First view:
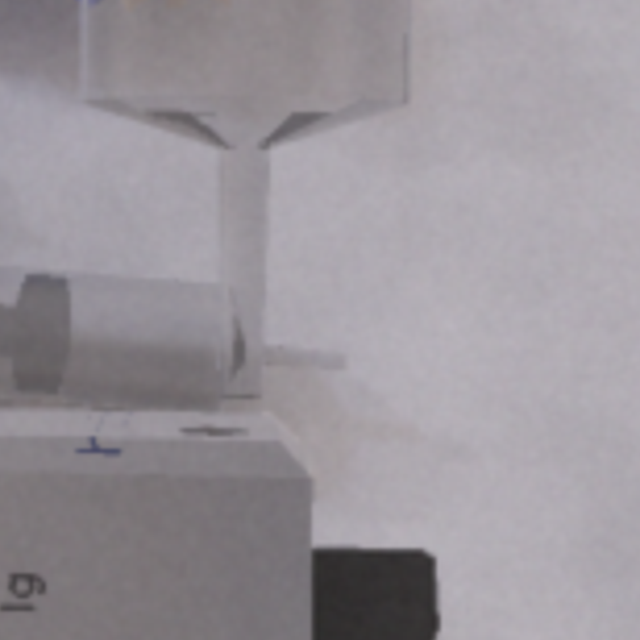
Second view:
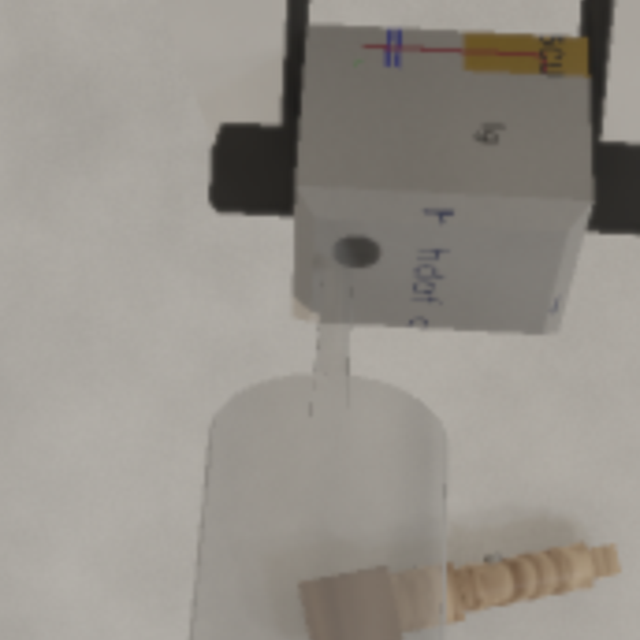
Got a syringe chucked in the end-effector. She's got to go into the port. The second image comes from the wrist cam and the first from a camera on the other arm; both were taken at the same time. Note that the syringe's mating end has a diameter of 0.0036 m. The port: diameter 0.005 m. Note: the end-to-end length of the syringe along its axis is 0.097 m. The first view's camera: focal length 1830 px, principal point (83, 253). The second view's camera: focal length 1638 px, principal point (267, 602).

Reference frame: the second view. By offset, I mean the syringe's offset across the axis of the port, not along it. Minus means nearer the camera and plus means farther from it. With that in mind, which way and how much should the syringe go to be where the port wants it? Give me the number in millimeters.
-1.0 mm

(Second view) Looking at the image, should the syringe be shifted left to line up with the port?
No

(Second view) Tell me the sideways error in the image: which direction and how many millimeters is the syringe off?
Left, 1.8 mm
